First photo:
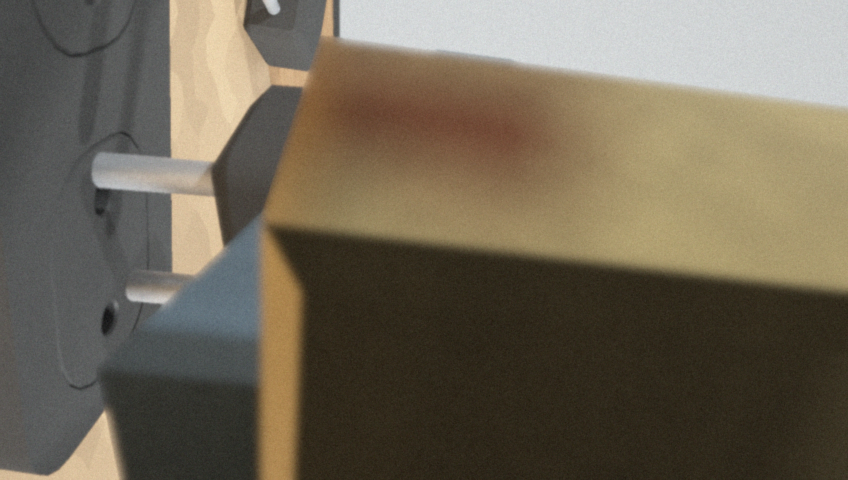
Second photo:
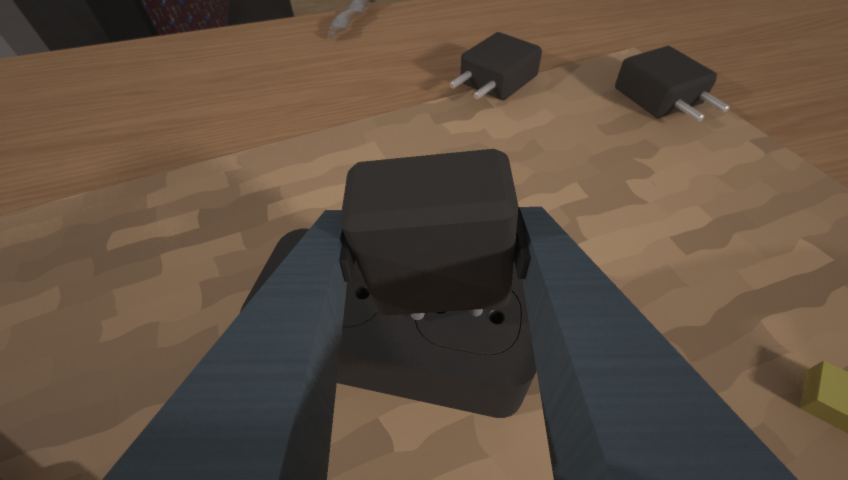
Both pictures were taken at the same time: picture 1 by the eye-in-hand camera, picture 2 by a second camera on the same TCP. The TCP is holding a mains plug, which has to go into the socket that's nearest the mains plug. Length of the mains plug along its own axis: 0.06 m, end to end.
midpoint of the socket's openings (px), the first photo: (107, 260)
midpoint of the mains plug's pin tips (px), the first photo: (114, 230)
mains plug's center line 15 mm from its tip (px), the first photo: (225, 240)
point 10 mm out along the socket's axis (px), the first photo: (177, 270)
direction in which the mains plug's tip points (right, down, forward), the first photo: [-0.99, -0.09, 0.06]
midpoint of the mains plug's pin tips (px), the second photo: (446, 312)
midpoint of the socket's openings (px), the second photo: (468, 311)
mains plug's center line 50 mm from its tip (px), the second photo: (430, 211)
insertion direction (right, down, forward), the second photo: [0.03, 0.63, 0.78]
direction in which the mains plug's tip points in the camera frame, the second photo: [0.12, 0.61, 0.78]
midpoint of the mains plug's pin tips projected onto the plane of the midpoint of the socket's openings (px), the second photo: (446, 317)
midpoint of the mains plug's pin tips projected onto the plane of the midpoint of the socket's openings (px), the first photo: (92, 227)
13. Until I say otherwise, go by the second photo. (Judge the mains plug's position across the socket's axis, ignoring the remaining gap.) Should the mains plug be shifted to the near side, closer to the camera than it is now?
No
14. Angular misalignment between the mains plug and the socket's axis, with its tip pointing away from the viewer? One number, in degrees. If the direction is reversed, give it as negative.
1
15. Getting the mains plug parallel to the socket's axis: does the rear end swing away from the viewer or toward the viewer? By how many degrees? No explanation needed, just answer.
away, 1°
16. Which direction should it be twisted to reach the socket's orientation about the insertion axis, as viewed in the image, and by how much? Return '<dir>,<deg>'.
clockwise,13
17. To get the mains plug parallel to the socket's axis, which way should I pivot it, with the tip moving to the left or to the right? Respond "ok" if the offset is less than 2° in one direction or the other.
left
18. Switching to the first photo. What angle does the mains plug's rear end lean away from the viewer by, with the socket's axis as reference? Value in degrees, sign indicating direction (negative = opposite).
-4
